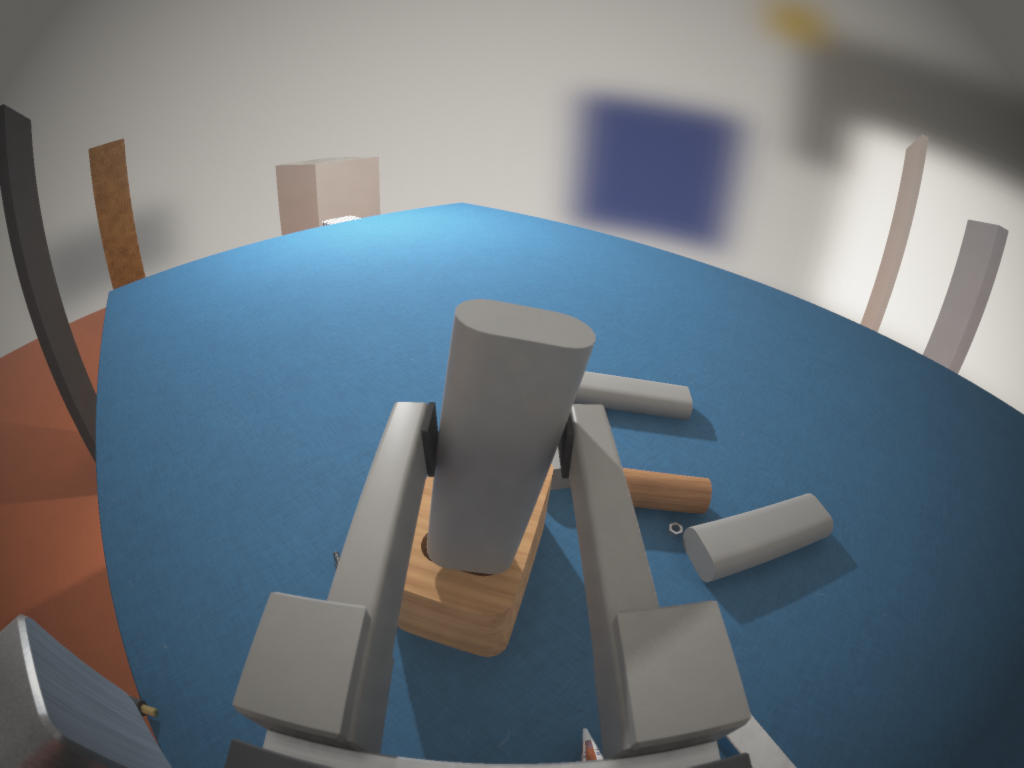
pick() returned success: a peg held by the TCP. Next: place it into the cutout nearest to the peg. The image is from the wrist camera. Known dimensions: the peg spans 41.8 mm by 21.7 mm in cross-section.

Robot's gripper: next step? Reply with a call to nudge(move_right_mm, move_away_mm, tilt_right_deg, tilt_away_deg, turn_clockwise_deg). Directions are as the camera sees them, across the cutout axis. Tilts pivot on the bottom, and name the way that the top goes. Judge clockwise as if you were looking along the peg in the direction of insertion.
nudge(-3.2, 4.1, -8, 4, 15)
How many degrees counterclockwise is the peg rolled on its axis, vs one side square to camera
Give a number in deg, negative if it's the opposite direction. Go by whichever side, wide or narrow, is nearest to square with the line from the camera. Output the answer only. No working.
8
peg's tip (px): (470, 552)
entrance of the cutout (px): (463, 550)
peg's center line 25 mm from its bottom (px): (477, 522)
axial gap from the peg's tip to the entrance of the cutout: 0.4 cm
